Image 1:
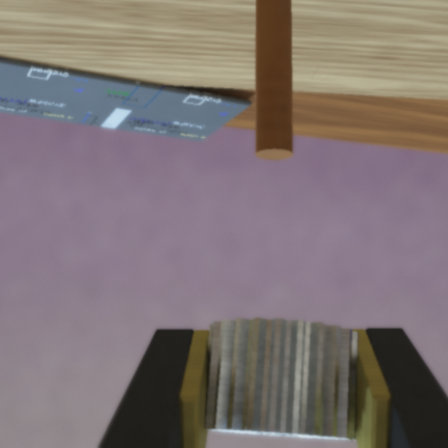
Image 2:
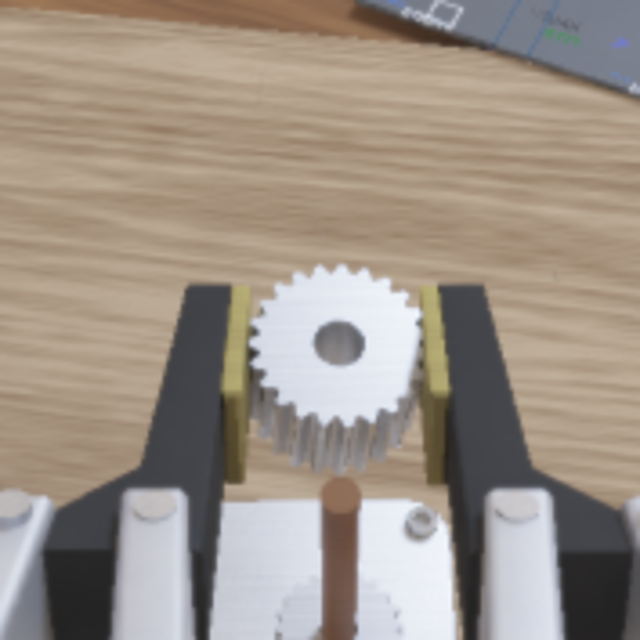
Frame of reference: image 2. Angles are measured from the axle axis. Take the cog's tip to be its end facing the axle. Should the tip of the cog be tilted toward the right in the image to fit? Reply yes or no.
yes
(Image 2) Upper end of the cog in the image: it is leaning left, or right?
right
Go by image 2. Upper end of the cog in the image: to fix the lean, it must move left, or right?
left
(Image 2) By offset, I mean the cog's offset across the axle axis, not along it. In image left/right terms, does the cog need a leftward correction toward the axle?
No
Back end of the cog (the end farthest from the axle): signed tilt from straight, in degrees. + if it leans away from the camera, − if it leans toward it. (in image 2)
-4°
